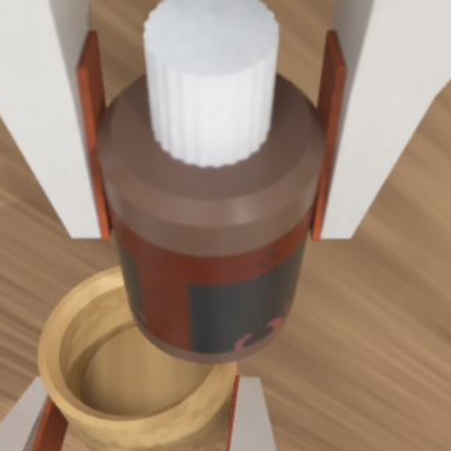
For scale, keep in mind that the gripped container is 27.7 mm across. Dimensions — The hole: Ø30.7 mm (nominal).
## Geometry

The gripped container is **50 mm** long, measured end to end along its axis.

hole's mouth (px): (132, 339)
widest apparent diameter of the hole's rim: 158 px
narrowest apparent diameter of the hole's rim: 129 px
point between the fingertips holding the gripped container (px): (210, 219)
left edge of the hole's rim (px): (56, 363)
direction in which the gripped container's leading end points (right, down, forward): [0.01, 0.44, 0.90]
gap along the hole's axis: 14.2 mm
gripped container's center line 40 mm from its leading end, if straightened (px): (169, 97)
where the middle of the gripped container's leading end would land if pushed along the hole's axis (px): (219, 341)
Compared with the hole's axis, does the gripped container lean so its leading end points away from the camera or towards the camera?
away
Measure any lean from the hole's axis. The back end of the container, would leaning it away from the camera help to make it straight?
Yes
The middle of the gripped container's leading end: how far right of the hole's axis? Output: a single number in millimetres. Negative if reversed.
15.8
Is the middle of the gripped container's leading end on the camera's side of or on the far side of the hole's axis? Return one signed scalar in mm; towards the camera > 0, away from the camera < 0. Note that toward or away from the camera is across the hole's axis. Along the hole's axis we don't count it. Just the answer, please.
6.3
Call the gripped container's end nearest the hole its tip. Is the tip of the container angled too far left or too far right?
Too far left
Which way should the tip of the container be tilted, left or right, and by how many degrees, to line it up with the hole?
Right, 6 degrees
